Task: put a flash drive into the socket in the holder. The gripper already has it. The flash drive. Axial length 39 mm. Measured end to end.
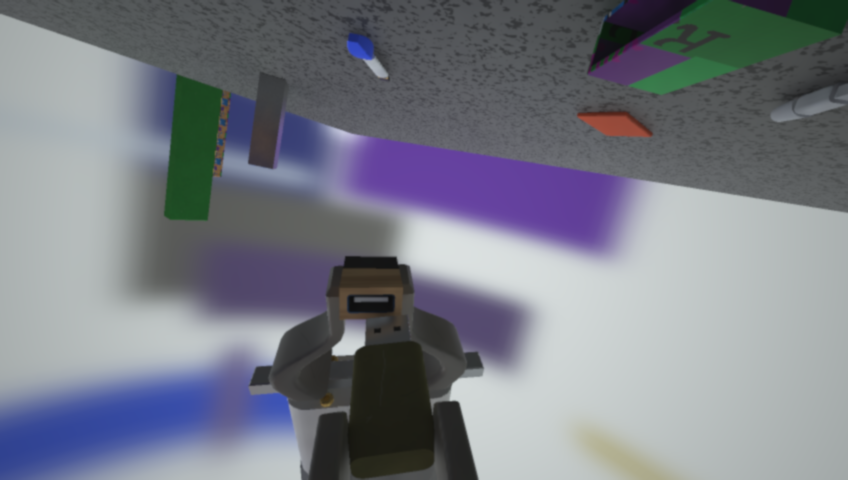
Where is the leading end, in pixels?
(387, 322)
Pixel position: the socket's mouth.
(371, 303)
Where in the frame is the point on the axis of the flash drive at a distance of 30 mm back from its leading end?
(391, 418)
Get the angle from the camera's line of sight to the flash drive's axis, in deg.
40°
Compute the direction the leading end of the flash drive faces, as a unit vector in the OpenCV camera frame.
[-0.13, -0.44, 0.89]
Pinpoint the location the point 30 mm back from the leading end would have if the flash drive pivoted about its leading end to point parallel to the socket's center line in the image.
(394, 404)
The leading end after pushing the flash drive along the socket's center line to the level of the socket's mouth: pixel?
(387, 319)
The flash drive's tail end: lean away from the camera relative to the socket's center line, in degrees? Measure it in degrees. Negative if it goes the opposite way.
+7
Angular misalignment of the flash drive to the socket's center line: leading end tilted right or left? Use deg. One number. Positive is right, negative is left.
+2
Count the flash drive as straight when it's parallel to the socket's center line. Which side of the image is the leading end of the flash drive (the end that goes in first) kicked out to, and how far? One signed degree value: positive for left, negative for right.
-2°
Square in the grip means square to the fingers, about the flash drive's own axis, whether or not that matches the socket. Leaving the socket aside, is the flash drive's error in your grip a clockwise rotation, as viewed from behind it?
No
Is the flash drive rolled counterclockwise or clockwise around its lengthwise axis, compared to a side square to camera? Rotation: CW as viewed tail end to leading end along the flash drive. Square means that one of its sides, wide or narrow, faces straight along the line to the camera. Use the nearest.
Counterclockwise
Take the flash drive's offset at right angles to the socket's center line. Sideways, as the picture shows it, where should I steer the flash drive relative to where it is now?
Further left
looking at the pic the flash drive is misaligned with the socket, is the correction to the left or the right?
to the left
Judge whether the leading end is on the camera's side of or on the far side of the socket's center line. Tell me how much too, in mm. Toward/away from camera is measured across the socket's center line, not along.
Far side, 5.6 mm
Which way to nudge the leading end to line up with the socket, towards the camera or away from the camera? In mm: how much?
Towards, 5.6 mm
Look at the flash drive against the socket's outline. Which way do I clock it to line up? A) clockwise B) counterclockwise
A
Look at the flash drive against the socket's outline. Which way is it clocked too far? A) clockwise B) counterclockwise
B
